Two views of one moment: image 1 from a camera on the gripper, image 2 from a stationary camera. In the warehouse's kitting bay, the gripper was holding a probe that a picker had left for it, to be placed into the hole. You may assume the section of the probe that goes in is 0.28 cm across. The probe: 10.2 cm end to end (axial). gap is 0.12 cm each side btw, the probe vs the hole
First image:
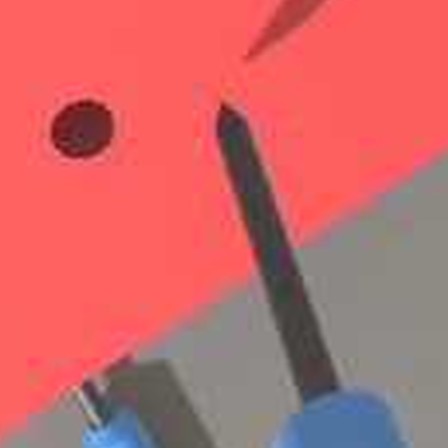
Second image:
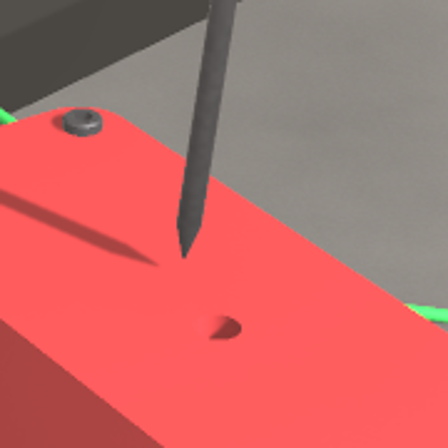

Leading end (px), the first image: [222, 103]
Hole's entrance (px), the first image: [83, 129]
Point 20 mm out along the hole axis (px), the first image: [120, 255]
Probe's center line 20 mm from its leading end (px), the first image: [271, 248]
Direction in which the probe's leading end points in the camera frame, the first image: [-0.31, -0.38, 0.87]
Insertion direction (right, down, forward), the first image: [-0.34, -0.29, 0.90]
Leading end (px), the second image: [183, 257]
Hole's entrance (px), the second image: [217, 327]
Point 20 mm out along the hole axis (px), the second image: [225, 161]
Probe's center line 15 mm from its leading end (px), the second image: [202, 137]
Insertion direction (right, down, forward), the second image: [0.01, 0.91, 0.42]
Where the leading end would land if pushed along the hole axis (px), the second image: [182, 276]
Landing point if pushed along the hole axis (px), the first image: [216, 90]
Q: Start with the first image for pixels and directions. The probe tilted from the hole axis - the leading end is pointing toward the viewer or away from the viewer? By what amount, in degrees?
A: 5° toward
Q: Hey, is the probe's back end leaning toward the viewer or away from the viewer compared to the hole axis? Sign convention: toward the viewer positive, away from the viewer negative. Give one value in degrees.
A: -5
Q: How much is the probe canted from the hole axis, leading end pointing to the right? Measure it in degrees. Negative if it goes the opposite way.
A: 3
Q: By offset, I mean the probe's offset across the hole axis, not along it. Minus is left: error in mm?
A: 11 mm
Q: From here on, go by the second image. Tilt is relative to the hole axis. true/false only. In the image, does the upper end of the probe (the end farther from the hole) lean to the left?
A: false
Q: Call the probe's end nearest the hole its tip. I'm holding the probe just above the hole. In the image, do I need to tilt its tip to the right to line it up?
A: Yes
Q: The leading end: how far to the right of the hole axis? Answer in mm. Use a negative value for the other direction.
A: -4
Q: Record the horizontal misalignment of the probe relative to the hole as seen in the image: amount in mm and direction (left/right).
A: 4 mm left
